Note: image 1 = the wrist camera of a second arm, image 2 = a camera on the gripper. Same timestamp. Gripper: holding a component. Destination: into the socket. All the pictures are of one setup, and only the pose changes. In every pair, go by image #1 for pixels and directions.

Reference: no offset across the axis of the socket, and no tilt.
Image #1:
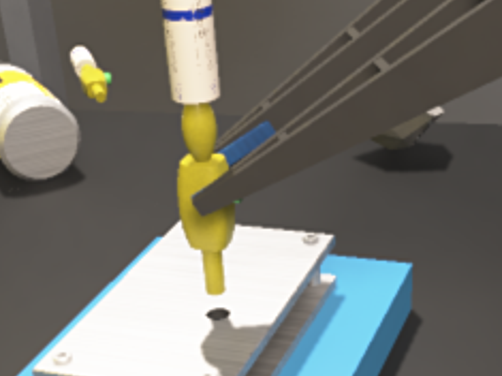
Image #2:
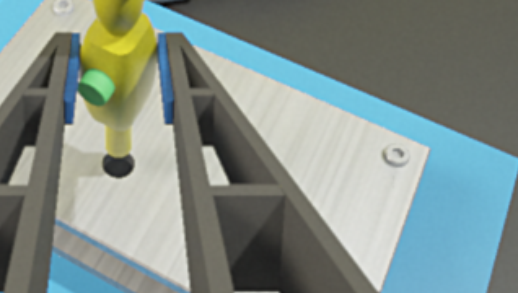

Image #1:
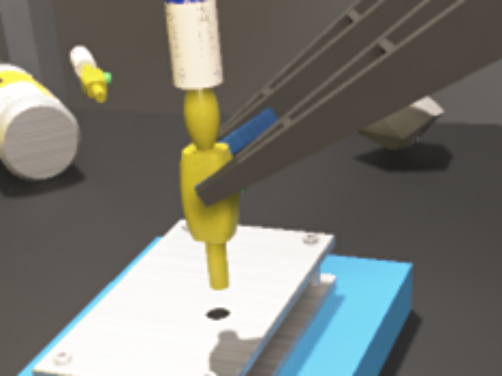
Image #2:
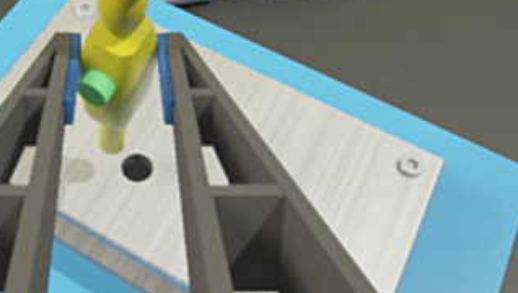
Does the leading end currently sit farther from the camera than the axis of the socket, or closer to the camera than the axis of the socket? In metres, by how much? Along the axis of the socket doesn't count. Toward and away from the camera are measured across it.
closer, 0.005 m

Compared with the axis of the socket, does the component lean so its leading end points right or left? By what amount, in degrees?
0°

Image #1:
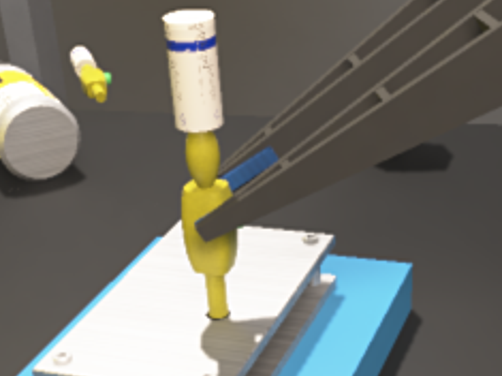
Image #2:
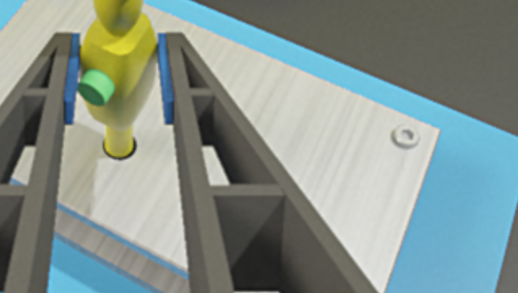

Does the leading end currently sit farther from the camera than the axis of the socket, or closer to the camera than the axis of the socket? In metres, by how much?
0.000 m

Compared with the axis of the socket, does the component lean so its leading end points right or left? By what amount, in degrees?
0°
